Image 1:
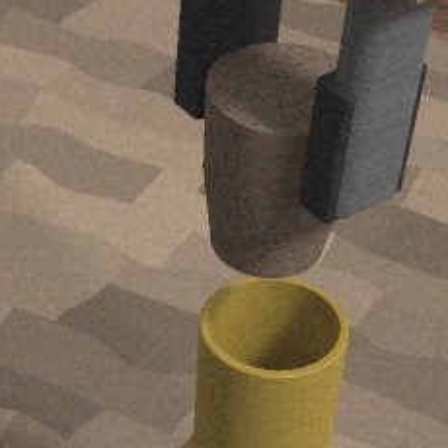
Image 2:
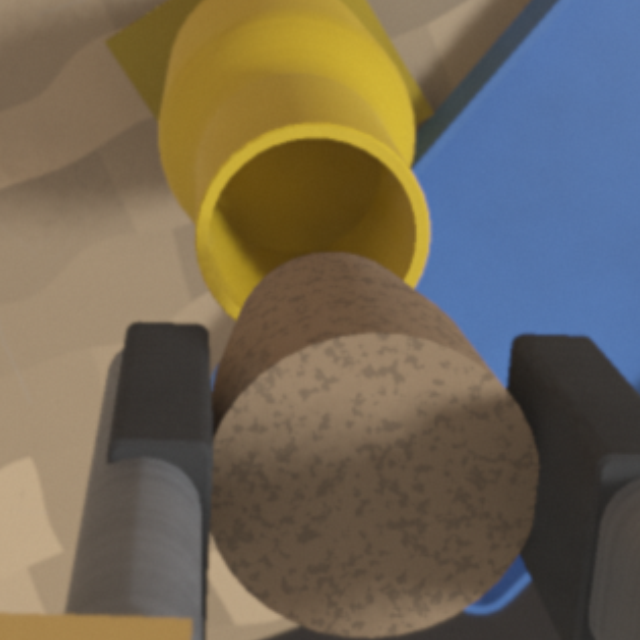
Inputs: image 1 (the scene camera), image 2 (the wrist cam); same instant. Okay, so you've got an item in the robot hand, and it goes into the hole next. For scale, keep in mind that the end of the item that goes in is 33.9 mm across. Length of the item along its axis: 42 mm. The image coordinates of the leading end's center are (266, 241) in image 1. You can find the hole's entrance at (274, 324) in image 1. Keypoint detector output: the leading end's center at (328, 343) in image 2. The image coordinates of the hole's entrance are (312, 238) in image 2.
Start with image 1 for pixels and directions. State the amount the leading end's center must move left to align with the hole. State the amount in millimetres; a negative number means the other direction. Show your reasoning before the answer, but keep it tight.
Leading end at (266, 241), hole at (274, 324)
Gap along the axis ≈ 29.5 mm
Pushed straight in, it lands at (257, 333)
Its miss has a component of 15.4 px left
Scale that way ≈ 3.9 px/mm
Offset = 15.4 / 3.9 = 3.9 mm
Final answer: -3.9

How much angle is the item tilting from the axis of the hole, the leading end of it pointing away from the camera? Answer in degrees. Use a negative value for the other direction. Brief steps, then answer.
If it were straight, the item would be seen about 51° from end-on
It's seen about 52° from end-on
Its rear end leans 52 - 51 = 1° farther from the camera, so its leading end points closer to the camera
Final answer: -1

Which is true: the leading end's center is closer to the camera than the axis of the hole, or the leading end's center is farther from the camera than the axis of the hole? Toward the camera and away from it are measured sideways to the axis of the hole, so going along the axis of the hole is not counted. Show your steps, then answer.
Image 1: leading end at (266, 241), hole at (274, 324)
Image 2: leading end at (328, 343), hole at (312, 238)
Let g be the gap along the axis, d the offset away from image 1's camera, and s the offset to the right in image 1
s ≈ -3.9 mm
In image 1 it looks 19.2 mm out along the axis: 0.74 g + 0.67 d = 19.2
In image 2 it looks 14.9 mm out along the axis: 0.33 g - 0.82 d - 0.46 s = 14.9
Solving: g = 29.6 mm, d = -4.1 mm
Final answer: closer

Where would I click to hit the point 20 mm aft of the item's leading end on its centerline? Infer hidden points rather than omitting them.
(276, 172)

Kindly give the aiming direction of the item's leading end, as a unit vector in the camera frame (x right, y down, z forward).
[-0.05, 0.63, 0.77]

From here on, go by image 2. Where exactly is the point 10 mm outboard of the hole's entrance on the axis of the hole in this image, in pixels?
(317, 259)

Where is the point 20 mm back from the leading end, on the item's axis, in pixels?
(346, 403)

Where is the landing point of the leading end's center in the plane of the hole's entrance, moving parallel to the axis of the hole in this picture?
(311, 271)

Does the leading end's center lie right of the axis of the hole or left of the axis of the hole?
left

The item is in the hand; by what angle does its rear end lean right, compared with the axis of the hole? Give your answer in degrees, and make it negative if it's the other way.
1
